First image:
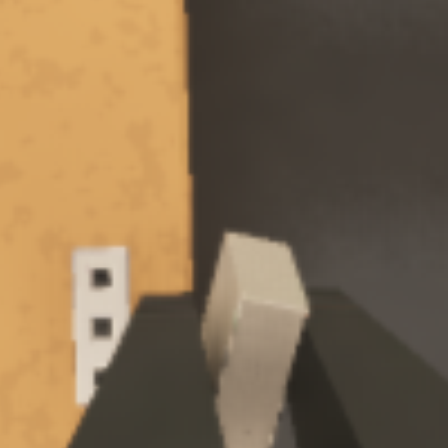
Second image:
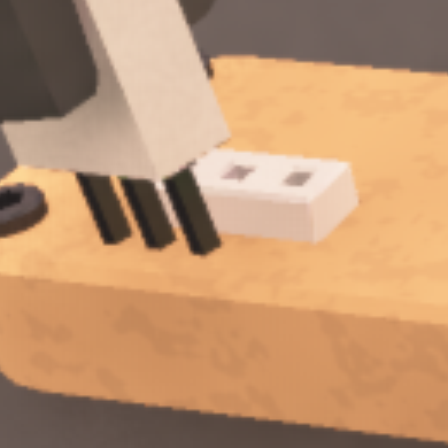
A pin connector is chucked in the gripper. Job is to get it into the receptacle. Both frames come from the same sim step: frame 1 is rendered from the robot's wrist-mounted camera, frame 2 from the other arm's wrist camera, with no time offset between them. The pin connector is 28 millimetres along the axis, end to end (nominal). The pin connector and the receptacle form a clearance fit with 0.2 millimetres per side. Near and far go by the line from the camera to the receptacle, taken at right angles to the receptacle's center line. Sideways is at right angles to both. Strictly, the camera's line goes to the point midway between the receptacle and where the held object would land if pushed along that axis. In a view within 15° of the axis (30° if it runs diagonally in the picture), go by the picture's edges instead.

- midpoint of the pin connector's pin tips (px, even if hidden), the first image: (231, 294)
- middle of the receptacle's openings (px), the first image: (102, 328)
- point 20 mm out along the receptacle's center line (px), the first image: (111, 359)
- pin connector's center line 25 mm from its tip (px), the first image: (249, 378)
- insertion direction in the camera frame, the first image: [-0.06, -0.11, 0.99]
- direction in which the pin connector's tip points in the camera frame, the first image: [-0.01, -0.28, 0.96]
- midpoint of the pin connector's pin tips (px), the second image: (162, 244)
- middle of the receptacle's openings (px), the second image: (237, 170)
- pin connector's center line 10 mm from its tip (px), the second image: (111, 120)
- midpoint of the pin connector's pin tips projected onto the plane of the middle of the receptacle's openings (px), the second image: (169, 269)
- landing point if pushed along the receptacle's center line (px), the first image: (229, 291)
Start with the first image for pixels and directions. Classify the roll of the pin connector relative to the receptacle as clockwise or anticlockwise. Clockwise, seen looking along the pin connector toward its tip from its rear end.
clockwise
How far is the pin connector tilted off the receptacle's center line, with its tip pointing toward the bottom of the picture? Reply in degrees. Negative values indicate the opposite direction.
-10.1
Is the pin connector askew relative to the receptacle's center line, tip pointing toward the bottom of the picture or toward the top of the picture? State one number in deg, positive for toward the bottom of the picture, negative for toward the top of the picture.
-10.1
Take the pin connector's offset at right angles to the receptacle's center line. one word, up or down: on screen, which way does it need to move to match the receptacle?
down
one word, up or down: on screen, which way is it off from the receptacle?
up
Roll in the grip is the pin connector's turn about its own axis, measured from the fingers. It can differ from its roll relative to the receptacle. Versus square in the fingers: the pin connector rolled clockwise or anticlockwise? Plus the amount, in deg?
clockwise, 14.6°
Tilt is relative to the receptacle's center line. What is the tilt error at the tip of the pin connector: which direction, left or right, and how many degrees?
Right, 2.4°
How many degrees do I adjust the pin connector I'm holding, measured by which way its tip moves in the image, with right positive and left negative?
-2.4°
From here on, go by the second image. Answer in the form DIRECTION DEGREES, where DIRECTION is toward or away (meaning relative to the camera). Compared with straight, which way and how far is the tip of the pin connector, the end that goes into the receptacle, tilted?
toward 8.7
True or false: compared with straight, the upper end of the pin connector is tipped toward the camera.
False
